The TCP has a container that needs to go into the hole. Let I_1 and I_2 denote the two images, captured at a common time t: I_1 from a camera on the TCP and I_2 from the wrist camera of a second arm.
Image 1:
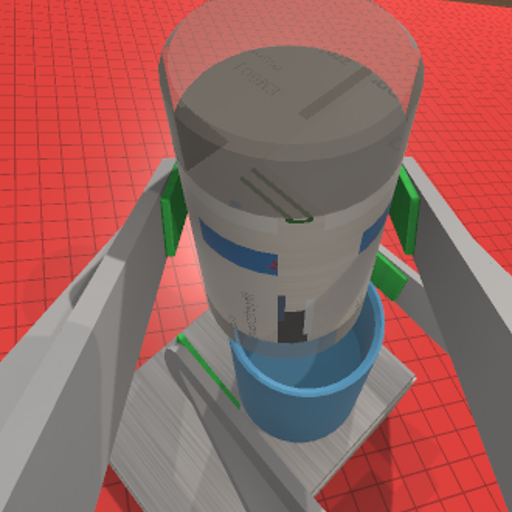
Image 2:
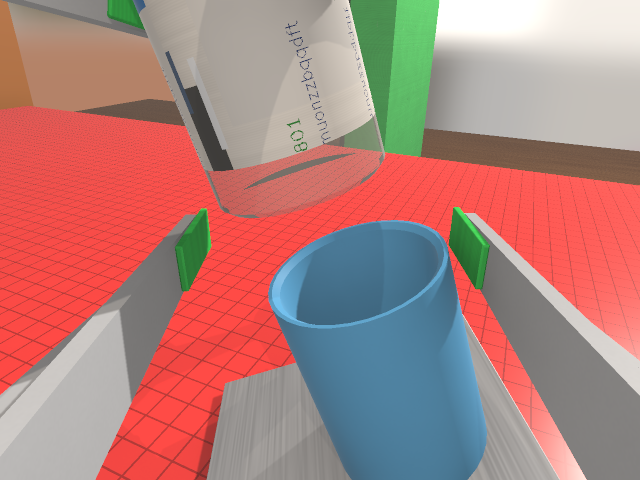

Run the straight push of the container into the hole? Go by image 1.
Not yet. Swing the container's rear end 2 degrees to the near side, pivoting on its leading end. Move the container 7.8 mm right and 2.4 mm to the far side. Then slide it straight in.
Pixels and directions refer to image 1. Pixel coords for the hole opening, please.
x=305, y=315
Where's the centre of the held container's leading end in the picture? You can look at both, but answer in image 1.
x=285, y=284
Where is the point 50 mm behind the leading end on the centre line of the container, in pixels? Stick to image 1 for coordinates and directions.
x=287, y=192
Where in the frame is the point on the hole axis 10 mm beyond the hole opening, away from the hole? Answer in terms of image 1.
x=307, y=304
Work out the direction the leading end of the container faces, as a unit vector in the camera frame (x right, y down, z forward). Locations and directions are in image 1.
[0.00, 0.60, 0.80]
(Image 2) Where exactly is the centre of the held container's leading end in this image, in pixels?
x=303, y=182
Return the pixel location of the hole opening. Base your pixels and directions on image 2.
x=354, y=265
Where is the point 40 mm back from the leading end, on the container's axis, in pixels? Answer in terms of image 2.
x=257, y=42
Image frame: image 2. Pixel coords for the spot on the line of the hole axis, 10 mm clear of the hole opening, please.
x=345, y=239
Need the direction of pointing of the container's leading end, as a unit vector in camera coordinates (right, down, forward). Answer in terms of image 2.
[0.28, 0.87, 0.40]
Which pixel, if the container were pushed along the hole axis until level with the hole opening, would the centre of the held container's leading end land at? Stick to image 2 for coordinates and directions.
x=332, y=265
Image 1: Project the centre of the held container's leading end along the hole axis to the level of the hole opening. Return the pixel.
x=284, y=319
